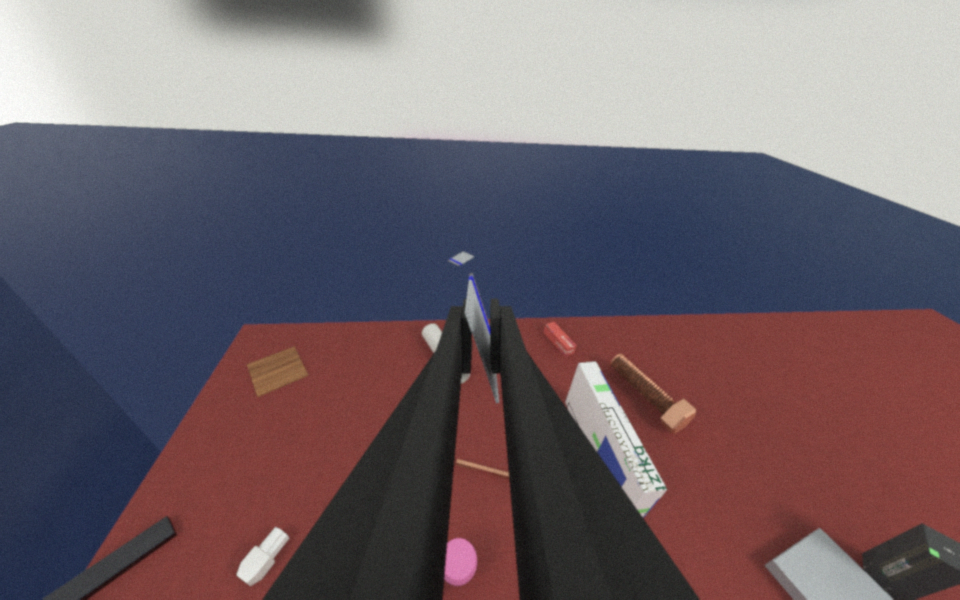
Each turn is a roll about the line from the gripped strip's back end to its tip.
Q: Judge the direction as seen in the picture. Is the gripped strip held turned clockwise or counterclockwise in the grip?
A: Counterclockwise

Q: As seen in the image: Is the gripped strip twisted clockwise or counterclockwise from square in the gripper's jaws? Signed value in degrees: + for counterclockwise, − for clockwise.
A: 18
